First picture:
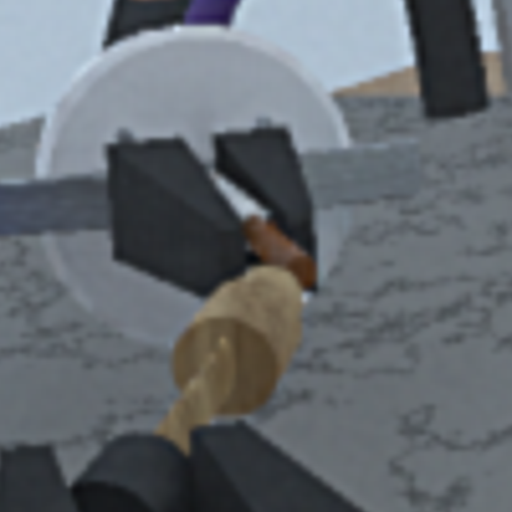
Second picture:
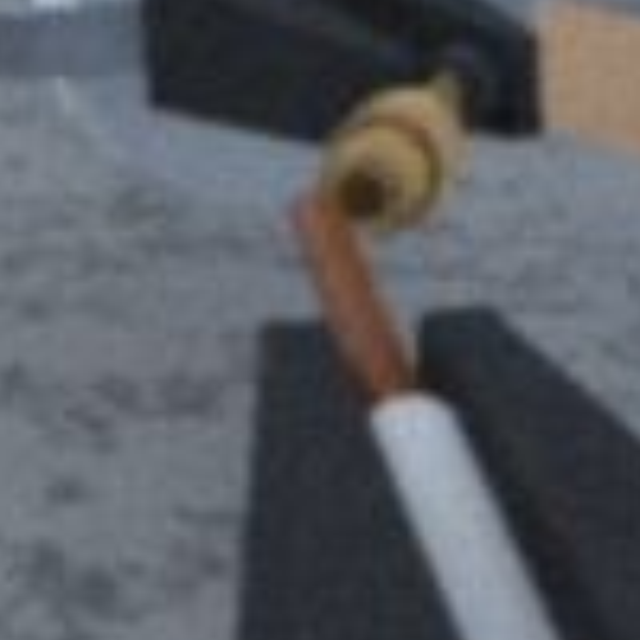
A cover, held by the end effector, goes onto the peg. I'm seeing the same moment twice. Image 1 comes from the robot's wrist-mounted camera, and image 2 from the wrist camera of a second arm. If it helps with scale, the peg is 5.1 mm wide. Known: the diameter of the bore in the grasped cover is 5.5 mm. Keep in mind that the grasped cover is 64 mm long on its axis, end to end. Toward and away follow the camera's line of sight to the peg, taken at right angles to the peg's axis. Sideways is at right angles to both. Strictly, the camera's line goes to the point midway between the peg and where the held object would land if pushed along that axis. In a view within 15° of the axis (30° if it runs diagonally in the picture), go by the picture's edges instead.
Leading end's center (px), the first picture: (269, 299)
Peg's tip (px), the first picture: (300, 273)
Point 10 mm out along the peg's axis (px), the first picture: (314, 286)
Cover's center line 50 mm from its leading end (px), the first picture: (154, 467)
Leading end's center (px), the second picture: (360, 196)
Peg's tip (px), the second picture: (314, 212)
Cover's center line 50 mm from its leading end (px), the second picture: (444, 103)
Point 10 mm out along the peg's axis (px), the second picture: (299, 174)
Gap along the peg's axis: 7.2 mm
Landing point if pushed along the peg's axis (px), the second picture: (374, 223)
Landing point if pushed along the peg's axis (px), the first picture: (261, 289)
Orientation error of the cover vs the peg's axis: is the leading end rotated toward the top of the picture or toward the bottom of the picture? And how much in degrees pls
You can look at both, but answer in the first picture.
Up, 9.2°
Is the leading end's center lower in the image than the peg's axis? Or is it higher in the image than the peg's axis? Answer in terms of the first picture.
Lower
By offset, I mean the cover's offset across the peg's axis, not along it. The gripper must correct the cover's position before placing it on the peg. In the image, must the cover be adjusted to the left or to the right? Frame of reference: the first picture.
To the right
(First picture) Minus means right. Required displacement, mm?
-5.7 mm
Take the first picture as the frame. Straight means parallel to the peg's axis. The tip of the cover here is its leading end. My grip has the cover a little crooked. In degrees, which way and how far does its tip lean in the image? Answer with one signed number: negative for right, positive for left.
-22.2°
